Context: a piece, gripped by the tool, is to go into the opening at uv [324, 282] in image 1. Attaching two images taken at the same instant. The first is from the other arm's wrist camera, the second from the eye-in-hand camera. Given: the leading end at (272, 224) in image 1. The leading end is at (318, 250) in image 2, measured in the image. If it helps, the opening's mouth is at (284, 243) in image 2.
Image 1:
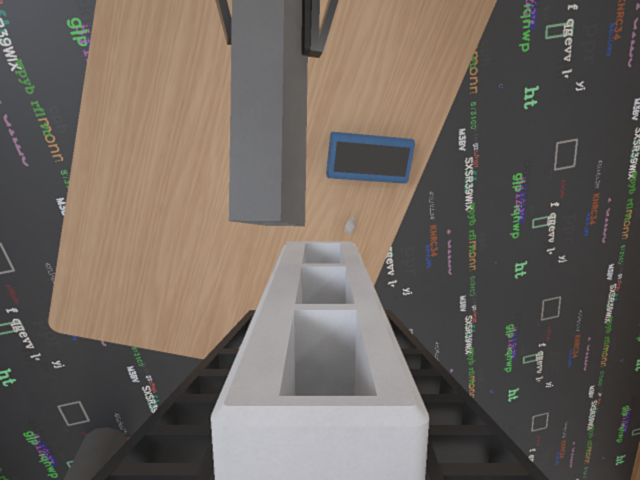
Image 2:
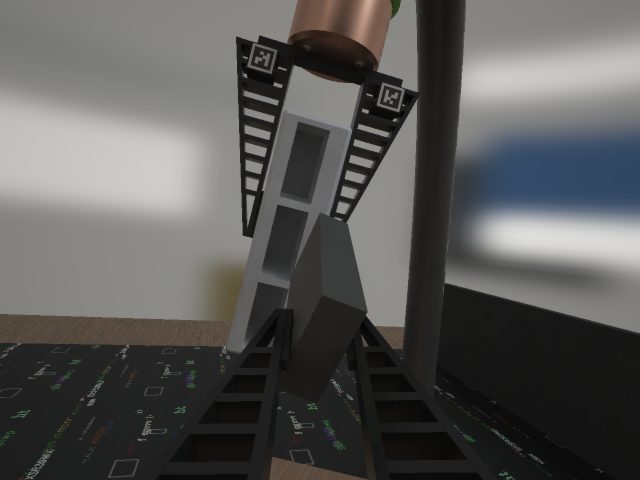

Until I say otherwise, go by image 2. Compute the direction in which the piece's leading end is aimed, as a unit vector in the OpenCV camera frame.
[-0.01, -0.36, 0.93]

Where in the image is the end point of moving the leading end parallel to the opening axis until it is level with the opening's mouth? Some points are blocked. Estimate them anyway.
(315, 242)

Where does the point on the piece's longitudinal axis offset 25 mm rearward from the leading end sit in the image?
(318, 270)

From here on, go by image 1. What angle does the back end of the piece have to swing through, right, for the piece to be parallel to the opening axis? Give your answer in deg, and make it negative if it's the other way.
-2

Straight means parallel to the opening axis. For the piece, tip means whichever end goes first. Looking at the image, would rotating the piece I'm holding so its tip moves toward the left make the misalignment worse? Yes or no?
Yes

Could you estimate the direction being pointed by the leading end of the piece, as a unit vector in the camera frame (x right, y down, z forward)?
[-0.02, 1.00, 0.00]

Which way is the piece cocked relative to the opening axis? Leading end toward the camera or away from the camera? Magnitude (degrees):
11° toward

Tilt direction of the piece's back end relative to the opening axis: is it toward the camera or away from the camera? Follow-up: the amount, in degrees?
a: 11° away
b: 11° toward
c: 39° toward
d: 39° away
a

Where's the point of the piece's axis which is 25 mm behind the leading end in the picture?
(273, 153)

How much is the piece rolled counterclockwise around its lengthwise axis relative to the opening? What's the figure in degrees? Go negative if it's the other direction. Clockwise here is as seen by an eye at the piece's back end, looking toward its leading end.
-8

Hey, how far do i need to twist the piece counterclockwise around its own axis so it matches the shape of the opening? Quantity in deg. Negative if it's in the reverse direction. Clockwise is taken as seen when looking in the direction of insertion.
+8

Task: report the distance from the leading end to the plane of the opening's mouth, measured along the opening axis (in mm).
23

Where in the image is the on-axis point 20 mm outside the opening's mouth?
(324, 230)

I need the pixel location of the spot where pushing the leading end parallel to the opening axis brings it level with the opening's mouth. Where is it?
(274, 287)

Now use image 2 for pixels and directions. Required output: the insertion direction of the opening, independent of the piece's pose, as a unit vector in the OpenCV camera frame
[-0.08, -0.18, 0.98]

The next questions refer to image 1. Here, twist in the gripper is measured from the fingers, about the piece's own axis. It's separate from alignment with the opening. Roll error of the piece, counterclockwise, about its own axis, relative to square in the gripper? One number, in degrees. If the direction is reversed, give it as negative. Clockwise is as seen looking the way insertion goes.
-24

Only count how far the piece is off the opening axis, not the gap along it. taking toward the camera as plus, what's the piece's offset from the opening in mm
+4 mm

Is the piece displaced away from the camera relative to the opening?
No

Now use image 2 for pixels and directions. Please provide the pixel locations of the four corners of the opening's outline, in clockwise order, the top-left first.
(277, 204), (308, 212), (290, 281), (260, 274)

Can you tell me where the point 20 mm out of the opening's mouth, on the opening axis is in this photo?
(283, 250)
